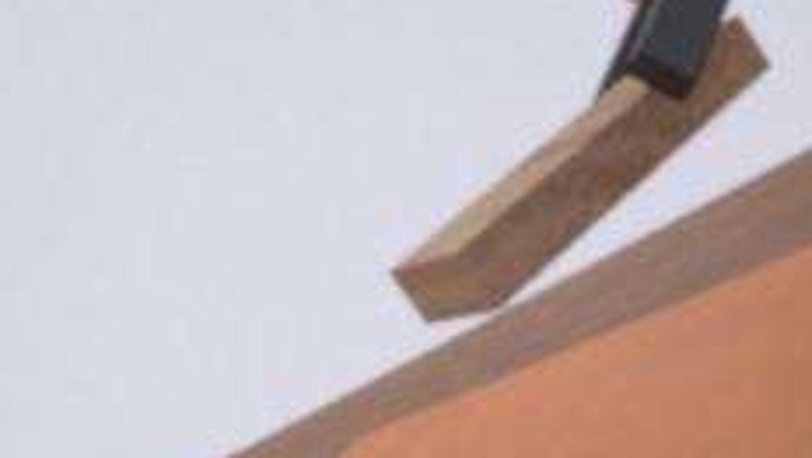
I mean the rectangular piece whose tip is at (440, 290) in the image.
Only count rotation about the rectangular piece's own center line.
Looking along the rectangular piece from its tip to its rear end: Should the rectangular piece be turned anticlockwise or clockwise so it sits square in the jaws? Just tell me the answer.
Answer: Anticlockwise
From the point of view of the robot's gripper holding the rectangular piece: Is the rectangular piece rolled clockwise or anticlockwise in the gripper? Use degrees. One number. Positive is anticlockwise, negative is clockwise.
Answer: 20
